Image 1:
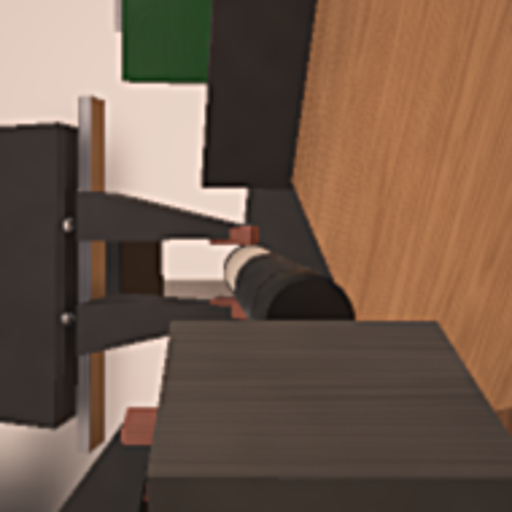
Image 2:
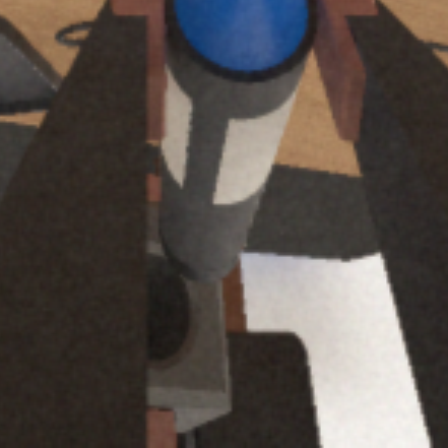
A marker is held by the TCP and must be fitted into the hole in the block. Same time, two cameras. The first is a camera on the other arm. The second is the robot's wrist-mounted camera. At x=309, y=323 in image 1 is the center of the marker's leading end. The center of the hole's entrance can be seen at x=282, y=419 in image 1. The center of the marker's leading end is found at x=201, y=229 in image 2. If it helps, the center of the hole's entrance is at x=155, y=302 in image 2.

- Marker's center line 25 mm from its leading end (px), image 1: x=286, y=303
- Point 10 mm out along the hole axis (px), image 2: x=172, y=289
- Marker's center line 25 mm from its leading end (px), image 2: x=207, y=194
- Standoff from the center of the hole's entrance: 23.8 mm
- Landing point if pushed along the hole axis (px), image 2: x=160, y=263
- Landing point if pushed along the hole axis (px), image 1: x=331, y=411
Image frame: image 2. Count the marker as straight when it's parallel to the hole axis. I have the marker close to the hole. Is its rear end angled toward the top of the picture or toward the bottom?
Bottom
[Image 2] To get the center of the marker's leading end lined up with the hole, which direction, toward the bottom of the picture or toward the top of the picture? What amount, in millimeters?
7.4 mm down
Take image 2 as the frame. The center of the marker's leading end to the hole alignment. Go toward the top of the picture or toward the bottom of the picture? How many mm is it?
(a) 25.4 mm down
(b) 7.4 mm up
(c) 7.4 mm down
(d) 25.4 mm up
c
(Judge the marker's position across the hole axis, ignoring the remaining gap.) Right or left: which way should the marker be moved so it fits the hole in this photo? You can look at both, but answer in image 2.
left
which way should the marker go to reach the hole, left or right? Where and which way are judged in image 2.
left
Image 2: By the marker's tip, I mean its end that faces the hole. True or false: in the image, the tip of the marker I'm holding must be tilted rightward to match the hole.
False
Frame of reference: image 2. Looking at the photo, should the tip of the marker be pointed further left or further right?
It should be pointed further left.
